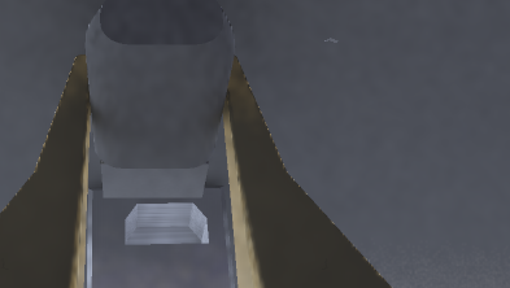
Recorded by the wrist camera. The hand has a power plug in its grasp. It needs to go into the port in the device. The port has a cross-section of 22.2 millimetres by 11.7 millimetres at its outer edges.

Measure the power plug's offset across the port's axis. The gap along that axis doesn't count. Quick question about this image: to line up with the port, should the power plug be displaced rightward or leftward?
It should be displaced rightward.
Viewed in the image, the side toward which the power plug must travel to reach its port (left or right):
Right
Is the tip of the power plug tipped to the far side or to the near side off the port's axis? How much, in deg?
0°
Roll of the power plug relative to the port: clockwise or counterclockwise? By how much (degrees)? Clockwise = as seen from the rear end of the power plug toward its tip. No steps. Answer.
Clockwise, 1°
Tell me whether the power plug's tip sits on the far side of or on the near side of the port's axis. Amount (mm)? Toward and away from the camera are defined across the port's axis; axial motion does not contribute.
Near side, 3.8 mm
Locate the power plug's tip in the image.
[152, 175]
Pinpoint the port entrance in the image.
[166, 223]
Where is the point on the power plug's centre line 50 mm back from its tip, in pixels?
[160, 37]
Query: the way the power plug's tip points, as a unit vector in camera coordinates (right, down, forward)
[0.00, 0.55, 0.84]
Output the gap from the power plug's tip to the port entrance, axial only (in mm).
34.7 mm
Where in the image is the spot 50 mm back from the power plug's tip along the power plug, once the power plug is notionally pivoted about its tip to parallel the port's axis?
[160, 36]
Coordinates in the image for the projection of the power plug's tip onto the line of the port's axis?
[172, 162]
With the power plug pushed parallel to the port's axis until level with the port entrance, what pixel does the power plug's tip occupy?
[148, 234]
